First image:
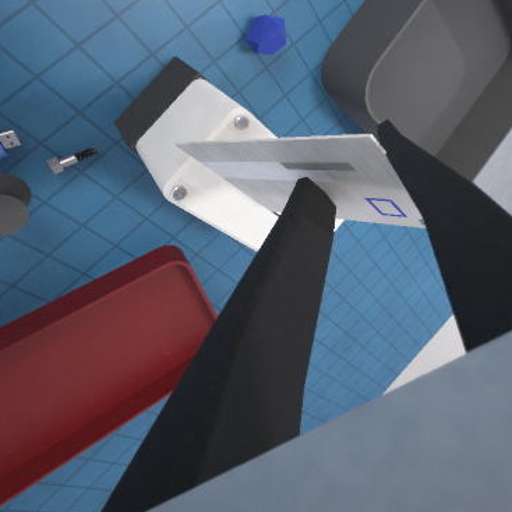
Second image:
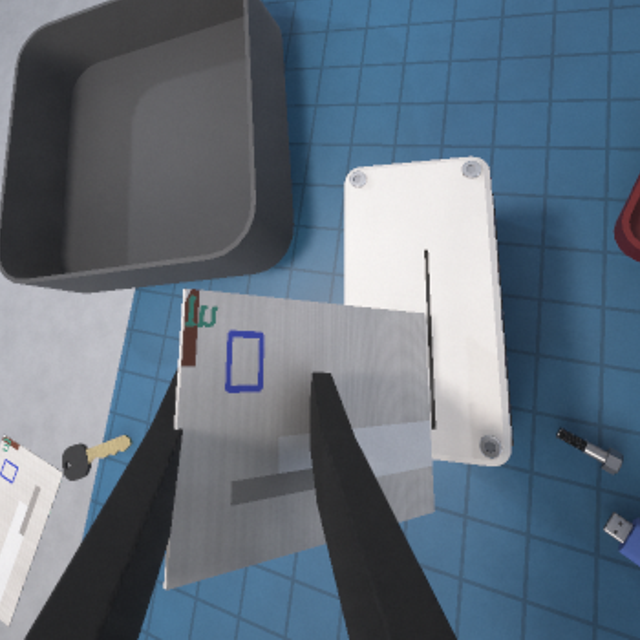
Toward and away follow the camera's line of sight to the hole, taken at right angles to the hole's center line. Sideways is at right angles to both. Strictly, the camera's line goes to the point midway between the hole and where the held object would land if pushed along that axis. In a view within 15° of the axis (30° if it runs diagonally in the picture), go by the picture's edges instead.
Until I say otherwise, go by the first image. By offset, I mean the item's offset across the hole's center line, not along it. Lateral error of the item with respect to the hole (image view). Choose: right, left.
Left

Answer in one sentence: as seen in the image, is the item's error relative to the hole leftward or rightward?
Its error is leftward.

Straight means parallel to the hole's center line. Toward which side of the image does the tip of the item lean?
Left

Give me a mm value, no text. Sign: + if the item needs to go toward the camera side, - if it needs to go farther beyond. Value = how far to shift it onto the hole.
-20.4

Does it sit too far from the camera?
No.

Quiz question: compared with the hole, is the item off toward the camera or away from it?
Toward it

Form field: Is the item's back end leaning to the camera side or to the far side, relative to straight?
The back end leans 6° to the camera side.
